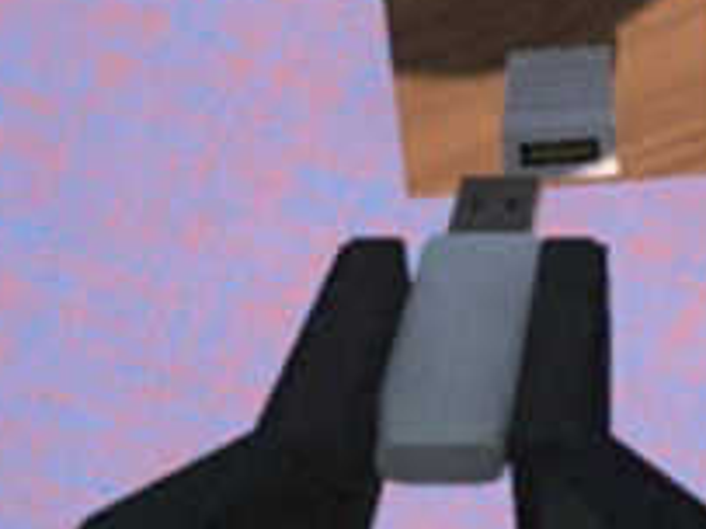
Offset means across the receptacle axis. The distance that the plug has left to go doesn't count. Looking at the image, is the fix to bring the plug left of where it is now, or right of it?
The fix is to bring it right.

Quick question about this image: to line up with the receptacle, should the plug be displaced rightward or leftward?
It should be displaced rightward.

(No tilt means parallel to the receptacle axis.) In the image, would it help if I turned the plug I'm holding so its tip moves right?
No

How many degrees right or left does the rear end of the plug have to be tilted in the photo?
6° right.

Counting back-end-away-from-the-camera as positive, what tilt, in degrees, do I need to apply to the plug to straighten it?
-3 degrees

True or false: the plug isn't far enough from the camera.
False

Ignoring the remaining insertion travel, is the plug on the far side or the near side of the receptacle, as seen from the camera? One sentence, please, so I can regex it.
It is on the far side.

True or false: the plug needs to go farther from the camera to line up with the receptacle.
False
